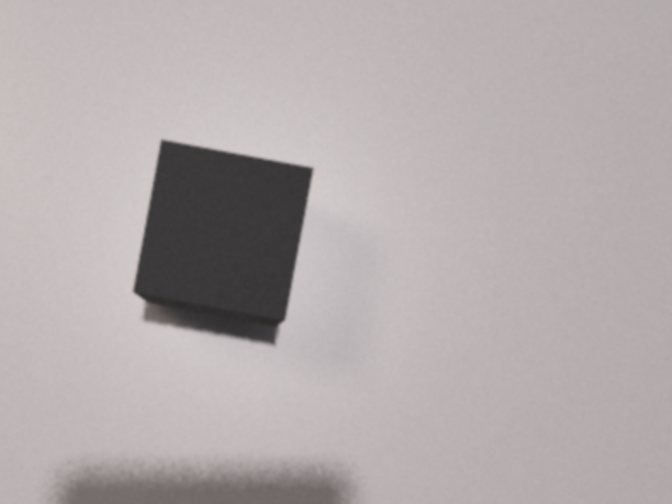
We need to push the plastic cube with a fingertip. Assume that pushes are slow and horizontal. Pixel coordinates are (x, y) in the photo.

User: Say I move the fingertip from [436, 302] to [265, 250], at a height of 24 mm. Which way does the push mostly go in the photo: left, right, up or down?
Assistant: left

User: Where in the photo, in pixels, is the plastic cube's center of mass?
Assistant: [223, 240]

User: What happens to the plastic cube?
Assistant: It slides along with almost no turn.
